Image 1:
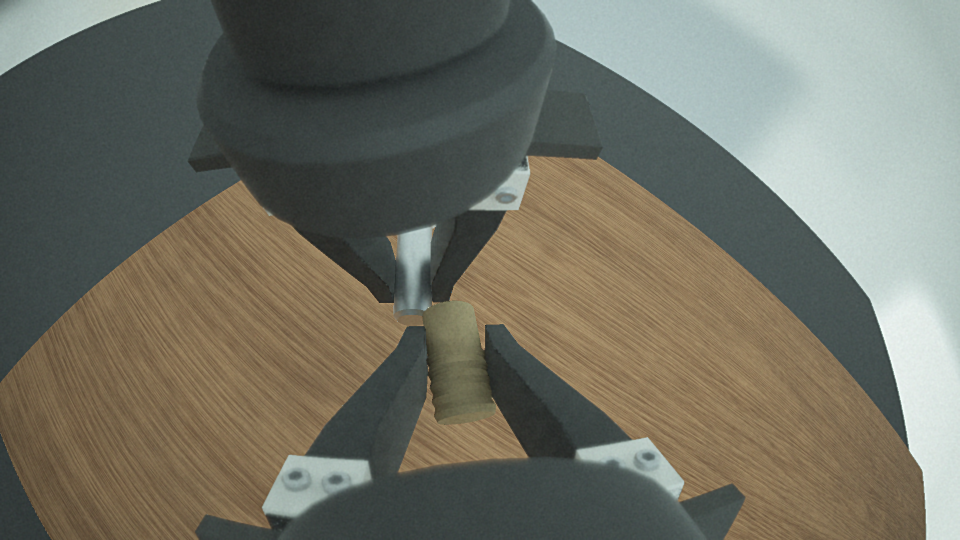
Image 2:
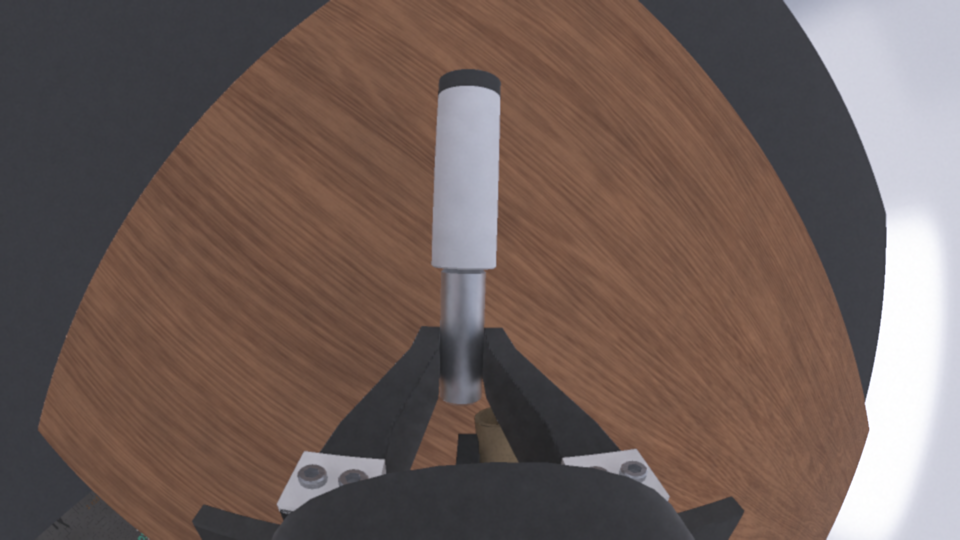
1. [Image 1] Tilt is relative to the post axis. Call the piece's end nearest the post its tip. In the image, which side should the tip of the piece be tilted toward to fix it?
Right
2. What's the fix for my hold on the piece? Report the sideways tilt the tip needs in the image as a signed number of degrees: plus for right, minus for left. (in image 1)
7°
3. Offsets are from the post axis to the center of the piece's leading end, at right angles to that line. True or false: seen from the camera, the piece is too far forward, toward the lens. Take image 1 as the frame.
True
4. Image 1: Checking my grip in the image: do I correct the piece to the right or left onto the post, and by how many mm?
Left, 16 mm
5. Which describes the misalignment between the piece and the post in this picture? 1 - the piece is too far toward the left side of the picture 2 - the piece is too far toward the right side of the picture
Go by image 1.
2
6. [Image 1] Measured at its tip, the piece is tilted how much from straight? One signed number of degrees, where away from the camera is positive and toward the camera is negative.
+4°
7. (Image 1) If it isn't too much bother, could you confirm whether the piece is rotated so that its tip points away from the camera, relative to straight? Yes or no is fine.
Yes
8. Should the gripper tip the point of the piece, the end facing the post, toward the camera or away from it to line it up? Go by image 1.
Toward the camera
